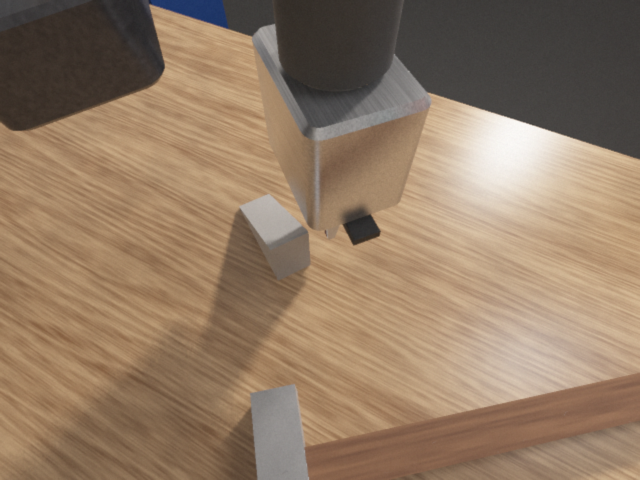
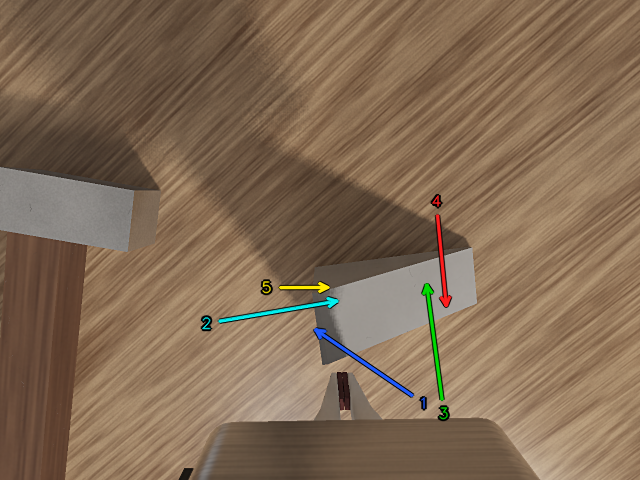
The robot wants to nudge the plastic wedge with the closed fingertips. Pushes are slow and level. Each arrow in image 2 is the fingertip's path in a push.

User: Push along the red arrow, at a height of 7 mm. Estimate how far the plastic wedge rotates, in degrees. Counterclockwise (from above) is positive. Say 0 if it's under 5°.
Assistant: -34
